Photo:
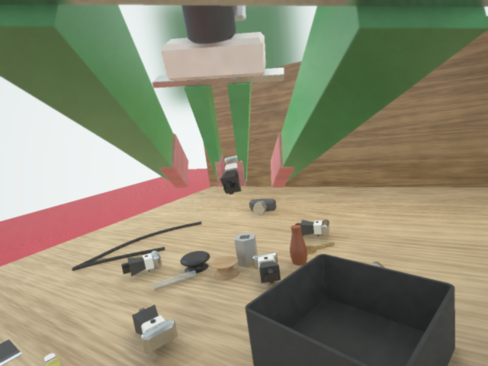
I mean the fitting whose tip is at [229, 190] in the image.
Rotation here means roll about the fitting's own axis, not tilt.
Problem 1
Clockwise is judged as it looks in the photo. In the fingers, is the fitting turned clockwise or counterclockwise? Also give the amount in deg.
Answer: 12° counterclockwise

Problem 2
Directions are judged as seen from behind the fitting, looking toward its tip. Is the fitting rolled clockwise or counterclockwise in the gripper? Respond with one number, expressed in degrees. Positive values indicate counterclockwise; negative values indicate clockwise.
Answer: -12
